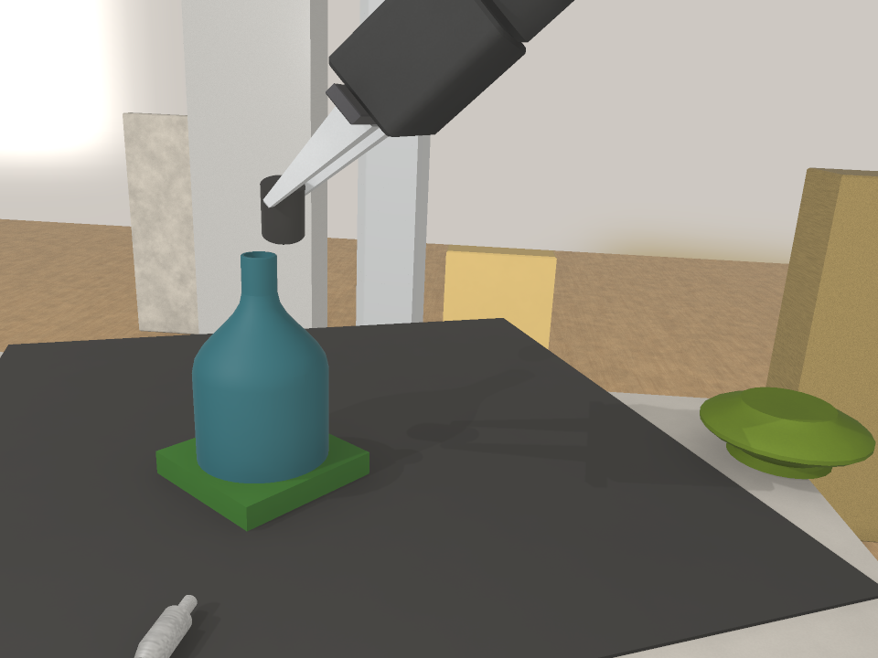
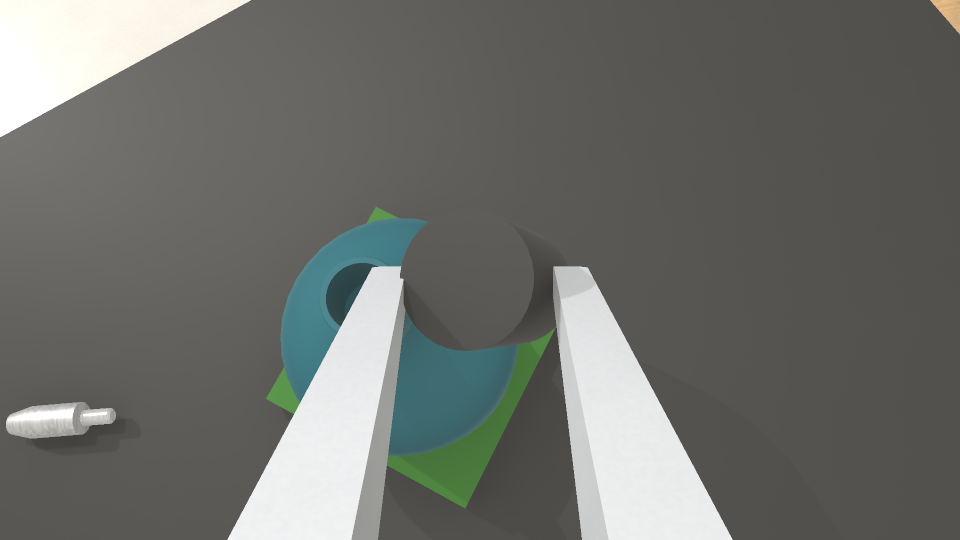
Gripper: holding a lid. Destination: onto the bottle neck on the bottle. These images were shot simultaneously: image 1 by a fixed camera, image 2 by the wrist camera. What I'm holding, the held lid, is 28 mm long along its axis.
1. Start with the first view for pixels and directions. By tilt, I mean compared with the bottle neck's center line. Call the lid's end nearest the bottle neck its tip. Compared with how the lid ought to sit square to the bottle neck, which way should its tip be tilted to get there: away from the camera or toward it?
Toward it
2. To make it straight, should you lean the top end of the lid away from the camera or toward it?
away
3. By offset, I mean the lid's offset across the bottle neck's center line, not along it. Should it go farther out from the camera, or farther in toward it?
Farther in toward the camera, 28.0 mm.
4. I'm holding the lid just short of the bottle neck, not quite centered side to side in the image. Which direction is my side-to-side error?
Rightward.
